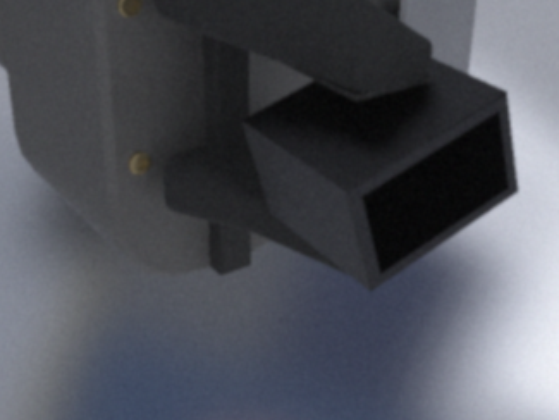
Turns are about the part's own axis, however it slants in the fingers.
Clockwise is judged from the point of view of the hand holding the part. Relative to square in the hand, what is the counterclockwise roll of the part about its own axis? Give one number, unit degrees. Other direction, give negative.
-17

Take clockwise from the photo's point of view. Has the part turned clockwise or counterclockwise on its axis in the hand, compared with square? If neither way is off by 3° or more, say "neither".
counterclockwise

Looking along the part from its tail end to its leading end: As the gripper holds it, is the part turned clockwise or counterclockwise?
clockwise

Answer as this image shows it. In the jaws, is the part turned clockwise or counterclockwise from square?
counterclockwise
